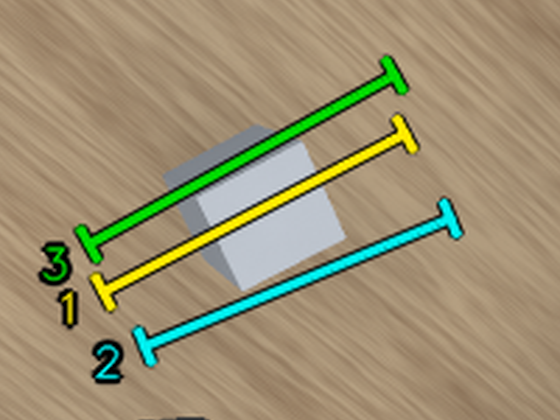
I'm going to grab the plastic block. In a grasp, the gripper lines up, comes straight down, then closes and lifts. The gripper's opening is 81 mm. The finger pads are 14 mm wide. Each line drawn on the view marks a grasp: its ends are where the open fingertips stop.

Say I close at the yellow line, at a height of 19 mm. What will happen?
It's held firmly, and lifts cleanly.
